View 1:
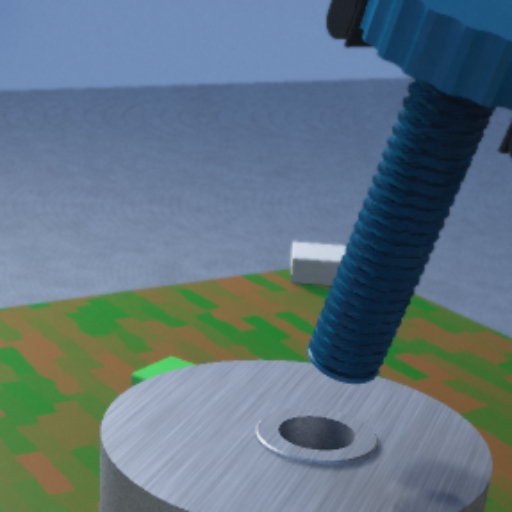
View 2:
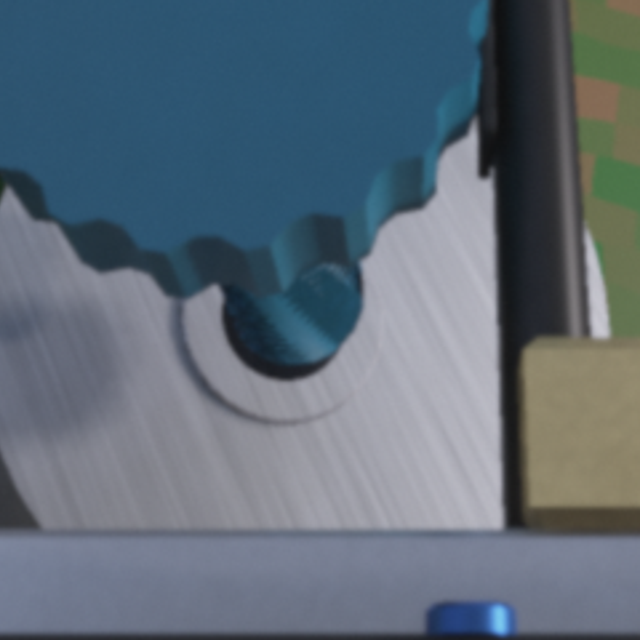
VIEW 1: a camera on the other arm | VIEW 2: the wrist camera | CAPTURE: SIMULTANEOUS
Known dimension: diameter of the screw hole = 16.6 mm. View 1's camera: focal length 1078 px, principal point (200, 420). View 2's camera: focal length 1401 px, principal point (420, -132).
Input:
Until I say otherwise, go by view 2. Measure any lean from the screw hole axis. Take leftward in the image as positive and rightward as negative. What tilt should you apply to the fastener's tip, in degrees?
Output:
18°

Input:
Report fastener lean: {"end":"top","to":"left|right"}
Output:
{"end":"top","to":"left"}

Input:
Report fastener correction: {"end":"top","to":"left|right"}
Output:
{"end":"top","to":"right"}

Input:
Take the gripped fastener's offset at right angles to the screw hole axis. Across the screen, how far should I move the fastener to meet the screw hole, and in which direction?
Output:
2.2 mm to the right

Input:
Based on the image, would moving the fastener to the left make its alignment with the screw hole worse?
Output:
Yes

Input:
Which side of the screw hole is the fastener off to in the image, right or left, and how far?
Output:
Left, 2.2 mm

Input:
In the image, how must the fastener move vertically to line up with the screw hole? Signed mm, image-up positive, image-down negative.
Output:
+2.8 mm

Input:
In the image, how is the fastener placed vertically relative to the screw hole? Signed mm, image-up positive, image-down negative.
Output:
-2.8 mm

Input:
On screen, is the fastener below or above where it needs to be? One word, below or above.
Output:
below
